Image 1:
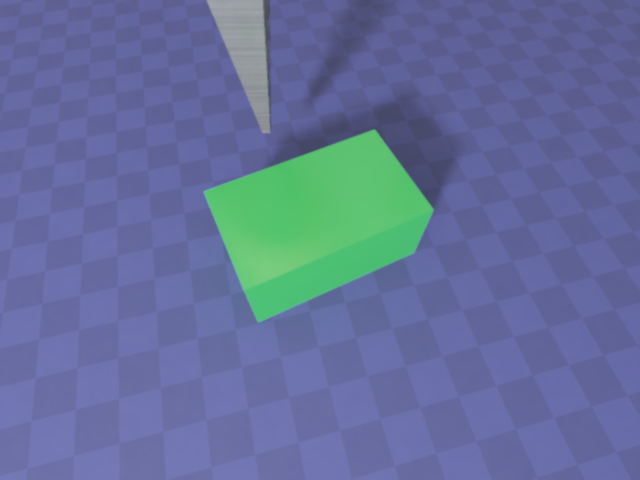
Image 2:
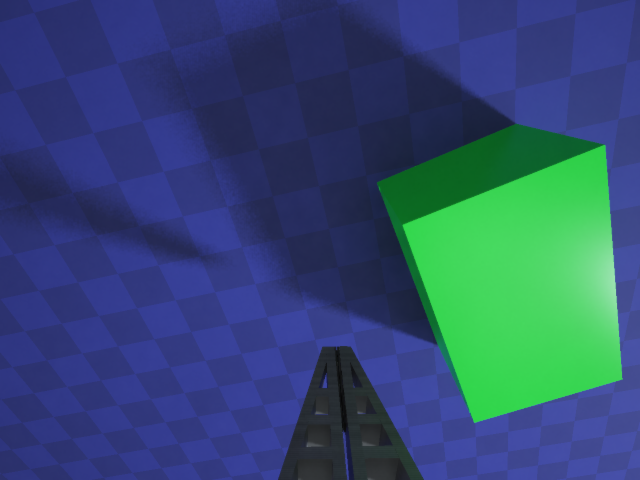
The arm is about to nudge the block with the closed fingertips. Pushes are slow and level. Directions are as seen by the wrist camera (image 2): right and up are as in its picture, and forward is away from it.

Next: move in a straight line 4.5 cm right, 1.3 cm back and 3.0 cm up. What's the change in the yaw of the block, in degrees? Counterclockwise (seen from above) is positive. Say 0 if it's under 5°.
-17

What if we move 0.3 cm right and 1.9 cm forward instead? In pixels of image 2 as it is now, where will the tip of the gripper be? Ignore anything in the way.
(340, 337)

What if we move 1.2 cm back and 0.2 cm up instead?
(338, 356)

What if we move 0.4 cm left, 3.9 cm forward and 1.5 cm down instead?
(325, 355)

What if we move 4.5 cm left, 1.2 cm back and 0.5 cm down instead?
(212, 374)
